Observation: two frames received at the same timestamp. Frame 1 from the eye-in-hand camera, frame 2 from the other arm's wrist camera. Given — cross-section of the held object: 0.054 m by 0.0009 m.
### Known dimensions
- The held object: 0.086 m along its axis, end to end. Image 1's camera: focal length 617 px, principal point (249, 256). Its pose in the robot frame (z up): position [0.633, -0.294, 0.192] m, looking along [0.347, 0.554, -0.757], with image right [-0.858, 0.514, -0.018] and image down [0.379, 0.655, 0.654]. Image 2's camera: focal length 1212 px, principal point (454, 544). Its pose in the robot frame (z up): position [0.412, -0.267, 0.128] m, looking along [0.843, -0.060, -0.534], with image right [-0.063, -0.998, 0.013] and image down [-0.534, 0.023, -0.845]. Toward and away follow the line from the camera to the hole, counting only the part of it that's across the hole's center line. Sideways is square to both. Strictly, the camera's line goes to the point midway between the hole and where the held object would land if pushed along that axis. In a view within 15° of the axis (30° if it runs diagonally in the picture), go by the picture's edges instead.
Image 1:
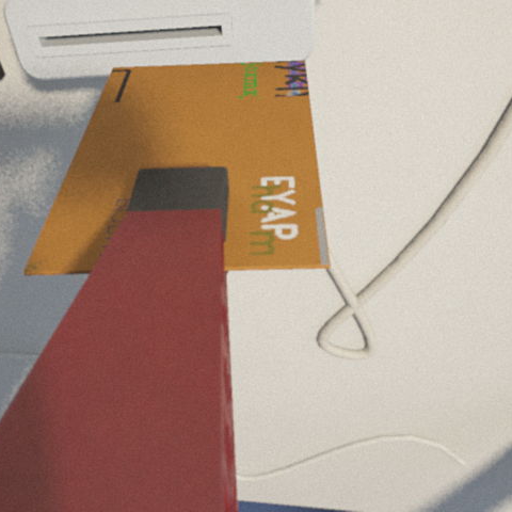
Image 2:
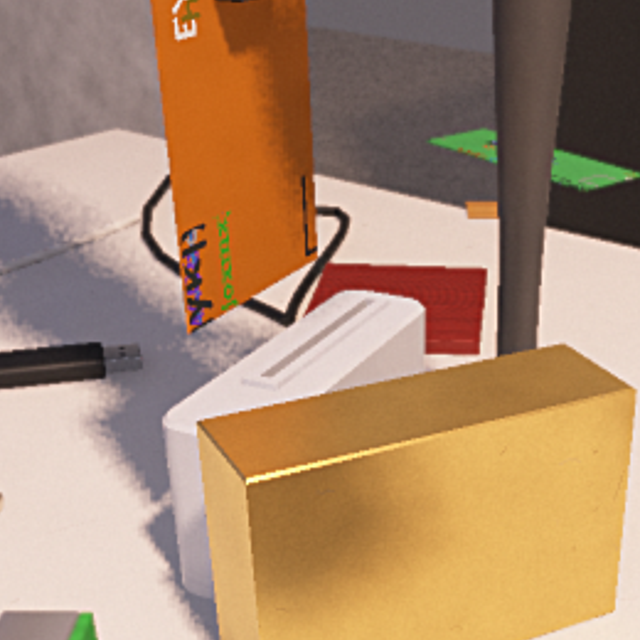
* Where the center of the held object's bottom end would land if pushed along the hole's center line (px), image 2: (263, 370)
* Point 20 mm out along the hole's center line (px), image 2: (318, 259)
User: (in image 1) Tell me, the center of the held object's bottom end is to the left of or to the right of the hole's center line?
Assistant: Right
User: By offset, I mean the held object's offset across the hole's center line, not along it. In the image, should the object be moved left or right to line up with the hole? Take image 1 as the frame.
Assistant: Left
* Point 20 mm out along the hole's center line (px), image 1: (118, 63)
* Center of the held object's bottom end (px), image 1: (208, 64)
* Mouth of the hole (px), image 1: (130, 36)
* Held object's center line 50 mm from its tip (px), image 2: (240, 65)
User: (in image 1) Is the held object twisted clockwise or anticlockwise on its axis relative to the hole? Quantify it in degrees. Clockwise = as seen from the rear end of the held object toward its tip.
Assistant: Clockwise, 1°
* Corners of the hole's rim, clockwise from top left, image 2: (259, 375), (366, 298), (376, 299), (271, 378)
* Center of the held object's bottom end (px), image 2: (257, 293)
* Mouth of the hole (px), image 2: (322, 335)
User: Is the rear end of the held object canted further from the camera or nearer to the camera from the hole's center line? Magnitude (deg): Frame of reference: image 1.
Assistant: 0°
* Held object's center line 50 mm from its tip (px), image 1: (193, 160)
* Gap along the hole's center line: 19.3 mm
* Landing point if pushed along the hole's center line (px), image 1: (213, 38)
